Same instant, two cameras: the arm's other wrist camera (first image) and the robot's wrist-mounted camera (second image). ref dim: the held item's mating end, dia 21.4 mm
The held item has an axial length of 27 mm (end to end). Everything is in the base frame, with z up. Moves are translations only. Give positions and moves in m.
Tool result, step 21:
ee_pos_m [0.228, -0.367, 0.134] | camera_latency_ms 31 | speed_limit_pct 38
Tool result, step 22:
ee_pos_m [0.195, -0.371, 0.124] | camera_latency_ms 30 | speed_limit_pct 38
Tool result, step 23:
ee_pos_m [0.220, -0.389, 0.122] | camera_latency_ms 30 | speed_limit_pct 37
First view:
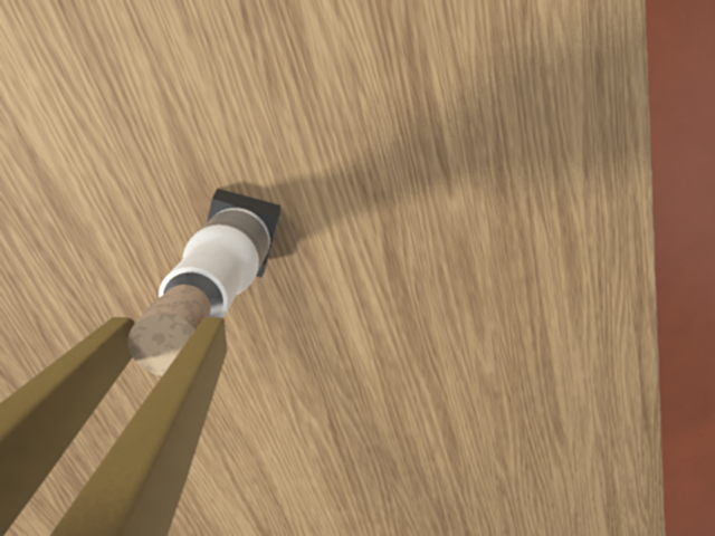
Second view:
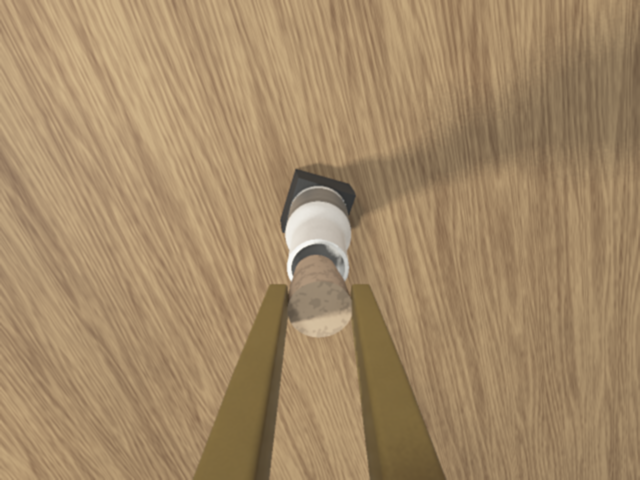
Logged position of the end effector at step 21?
[0.228, -0.367, 0.134]

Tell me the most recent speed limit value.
37%

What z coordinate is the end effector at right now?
0.122
